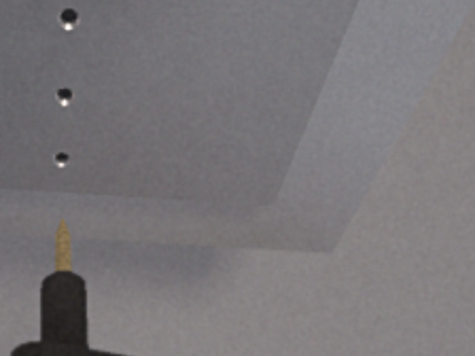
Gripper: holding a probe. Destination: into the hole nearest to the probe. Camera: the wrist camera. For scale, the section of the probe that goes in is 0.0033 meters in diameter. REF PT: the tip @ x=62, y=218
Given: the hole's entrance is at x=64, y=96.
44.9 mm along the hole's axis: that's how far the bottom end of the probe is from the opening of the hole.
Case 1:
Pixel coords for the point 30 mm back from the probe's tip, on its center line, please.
x=64, y=340
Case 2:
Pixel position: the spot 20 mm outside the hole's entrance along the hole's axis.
x=62, y=150
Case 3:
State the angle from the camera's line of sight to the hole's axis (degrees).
37 deg
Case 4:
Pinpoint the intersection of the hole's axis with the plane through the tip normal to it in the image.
x=58, y=228
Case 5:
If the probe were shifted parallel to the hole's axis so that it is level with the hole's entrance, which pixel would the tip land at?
x=68, y=86
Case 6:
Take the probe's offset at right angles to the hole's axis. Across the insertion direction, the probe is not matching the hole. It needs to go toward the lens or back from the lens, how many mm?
Back from the lens, 3.1 mm.
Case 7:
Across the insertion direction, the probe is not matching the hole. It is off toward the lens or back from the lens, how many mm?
Toward the lens, 3.1 mm.
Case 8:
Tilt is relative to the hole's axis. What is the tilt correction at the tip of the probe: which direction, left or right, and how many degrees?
Right, 3°
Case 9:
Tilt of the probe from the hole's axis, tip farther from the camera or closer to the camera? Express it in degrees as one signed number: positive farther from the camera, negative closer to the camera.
-1
